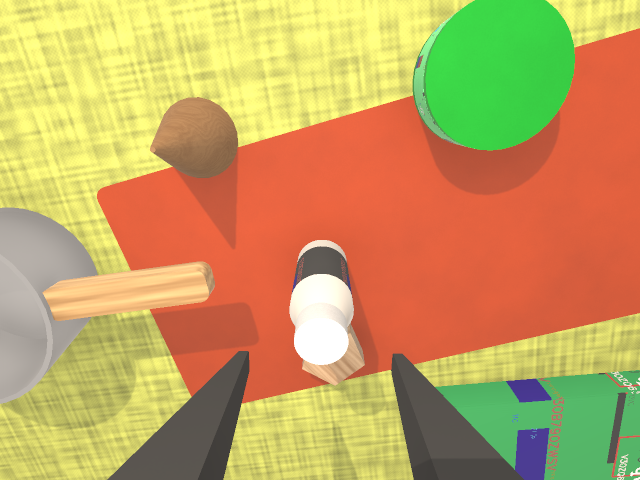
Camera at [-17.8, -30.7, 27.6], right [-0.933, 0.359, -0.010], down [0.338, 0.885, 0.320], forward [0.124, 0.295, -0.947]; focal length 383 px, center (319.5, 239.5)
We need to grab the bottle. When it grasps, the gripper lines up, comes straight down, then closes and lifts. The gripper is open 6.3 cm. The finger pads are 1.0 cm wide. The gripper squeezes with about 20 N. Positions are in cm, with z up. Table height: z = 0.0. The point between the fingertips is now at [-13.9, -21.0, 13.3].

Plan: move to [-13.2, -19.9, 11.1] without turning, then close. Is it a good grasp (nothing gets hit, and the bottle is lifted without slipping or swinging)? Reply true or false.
false

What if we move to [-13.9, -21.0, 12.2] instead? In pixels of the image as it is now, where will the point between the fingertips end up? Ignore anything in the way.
[321, 346]

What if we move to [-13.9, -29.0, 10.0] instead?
[259, 179]
